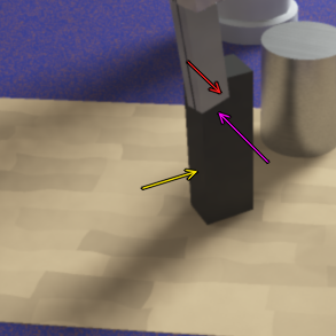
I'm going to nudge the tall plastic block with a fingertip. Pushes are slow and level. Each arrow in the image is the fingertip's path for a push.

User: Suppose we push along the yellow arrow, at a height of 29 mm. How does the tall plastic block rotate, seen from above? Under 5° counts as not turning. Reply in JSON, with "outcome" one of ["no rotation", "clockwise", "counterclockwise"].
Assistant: {"outcome": "clockwise"}
